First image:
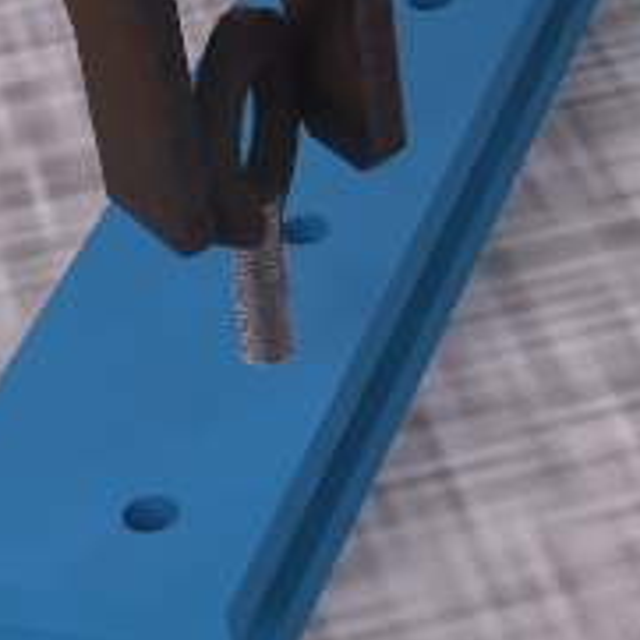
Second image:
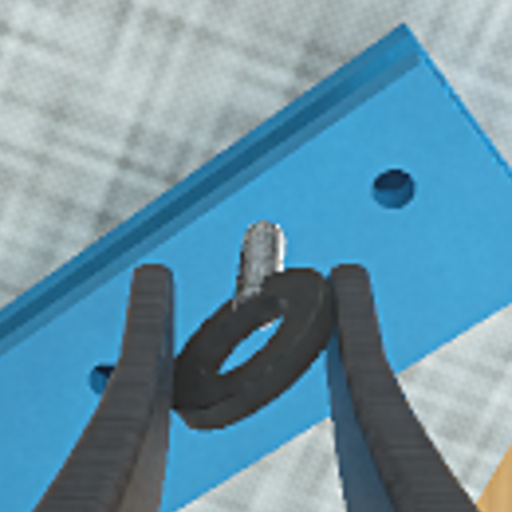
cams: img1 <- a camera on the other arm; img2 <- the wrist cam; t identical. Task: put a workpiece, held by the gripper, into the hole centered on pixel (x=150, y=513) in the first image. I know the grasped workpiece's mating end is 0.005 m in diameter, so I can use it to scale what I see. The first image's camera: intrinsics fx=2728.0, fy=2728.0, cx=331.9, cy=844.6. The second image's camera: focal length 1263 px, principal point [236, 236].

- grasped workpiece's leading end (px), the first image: [267, 353]
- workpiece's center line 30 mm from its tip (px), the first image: [239, 46]
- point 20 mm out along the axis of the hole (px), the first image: [114, 334]
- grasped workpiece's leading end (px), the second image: [264, 238]
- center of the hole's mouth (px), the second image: [393, 189]
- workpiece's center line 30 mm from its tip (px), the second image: [244, 388]
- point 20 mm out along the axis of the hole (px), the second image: [414, 266]
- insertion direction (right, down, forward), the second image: [0.00, -0.45, 0.90]
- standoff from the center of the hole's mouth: 8.6 mm
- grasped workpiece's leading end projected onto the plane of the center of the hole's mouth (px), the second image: [263, 207]
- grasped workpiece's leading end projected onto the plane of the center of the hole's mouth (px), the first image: [278, 427]

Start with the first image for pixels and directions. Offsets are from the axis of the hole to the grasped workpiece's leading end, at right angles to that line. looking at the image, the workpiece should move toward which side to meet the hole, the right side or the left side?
the left side

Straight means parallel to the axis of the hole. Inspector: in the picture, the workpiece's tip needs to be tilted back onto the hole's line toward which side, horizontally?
Right

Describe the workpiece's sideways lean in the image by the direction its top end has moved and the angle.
Right, 3.4°

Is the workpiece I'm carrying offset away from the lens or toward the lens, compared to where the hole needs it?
It's offset away from the lens.

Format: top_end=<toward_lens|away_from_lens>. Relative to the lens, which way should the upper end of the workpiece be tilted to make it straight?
top_end=toward_lens
